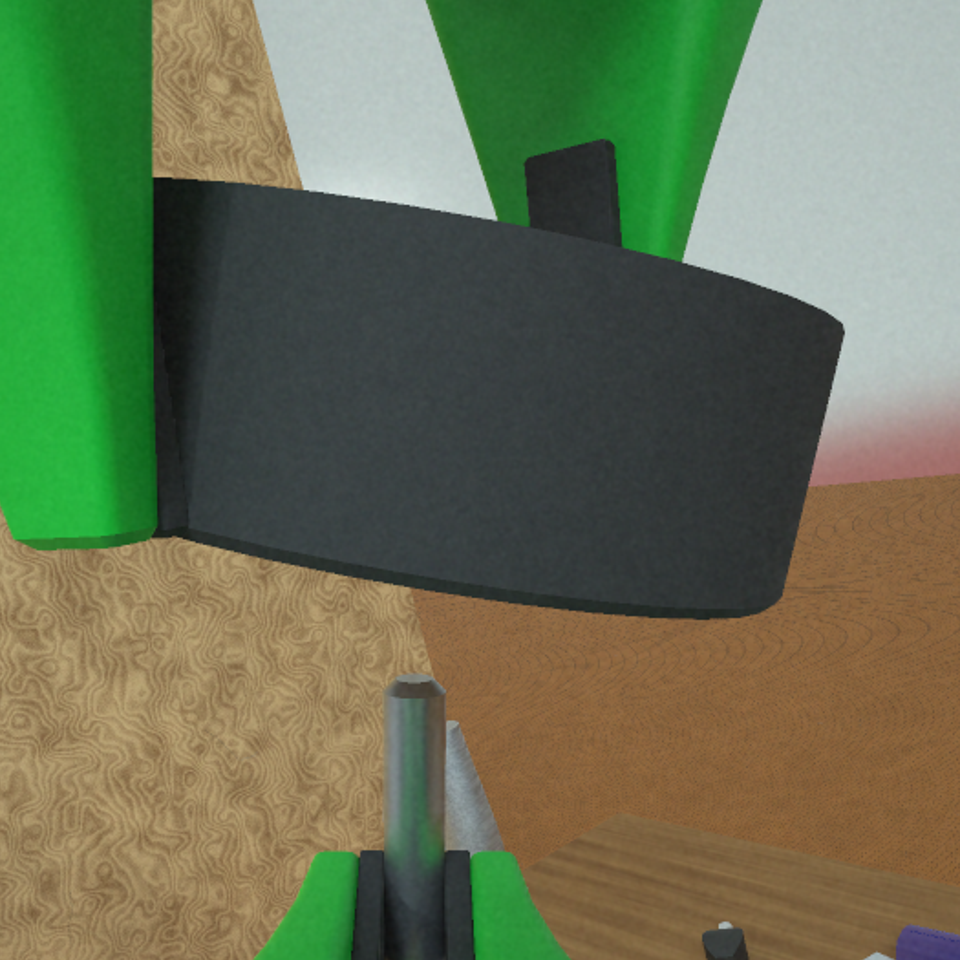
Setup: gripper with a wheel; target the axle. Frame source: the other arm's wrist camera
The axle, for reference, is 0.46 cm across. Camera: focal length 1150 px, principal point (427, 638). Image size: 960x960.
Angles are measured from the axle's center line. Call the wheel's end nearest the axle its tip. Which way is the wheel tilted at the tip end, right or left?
Left
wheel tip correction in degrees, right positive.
10
